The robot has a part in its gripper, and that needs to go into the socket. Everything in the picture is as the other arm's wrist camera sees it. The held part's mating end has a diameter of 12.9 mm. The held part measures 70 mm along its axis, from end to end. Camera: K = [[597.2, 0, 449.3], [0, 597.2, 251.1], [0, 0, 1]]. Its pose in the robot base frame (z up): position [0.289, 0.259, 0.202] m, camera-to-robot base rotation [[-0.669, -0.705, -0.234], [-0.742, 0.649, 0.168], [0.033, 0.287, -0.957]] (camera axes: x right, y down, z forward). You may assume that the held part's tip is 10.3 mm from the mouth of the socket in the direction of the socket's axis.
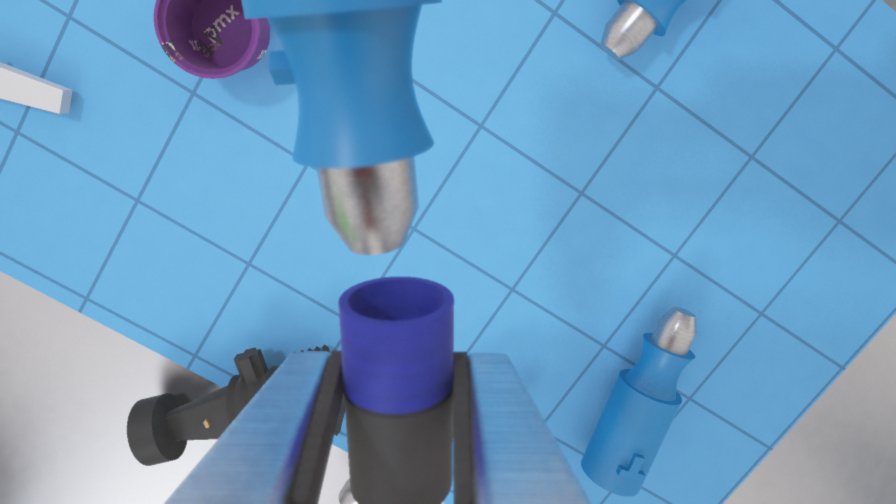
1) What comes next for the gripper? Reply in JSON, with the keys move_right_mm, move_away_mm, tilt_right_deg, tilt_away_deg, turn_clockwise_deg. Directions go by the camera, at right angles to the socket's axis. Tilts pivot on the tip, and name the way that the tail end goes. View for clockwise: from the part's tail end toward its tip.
{"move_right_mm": 2.6, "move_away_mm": 3.9, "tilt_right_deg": 5, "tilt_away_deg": 2, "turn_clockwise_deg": 0}
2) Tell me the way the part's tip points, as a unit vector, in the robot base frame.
[-0.79, 0.61, -0.11]
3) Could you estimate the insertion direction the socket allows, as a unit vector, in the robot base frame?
[-0.74, 0.67, -0.07]
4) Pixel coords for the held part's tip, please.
[376, 243]
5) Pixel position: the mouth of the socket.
[396, 298]
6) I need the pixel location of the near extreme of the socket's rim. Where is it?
[398, 320]
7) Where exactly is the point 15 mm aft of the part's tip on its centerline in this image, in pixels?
[362, 137]
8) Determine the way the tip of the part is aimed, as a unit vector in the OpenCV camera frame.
[0.07, 0.92, 0.39]
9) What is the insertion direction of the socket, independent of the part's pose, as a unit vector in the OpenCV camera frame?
[-0.01, 0.94, 0.35]
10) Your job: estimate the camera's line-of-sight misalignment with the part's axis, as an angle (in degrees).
68
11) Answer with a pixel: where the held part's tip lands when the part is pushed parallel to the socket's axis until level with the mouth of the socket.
[379, 310]
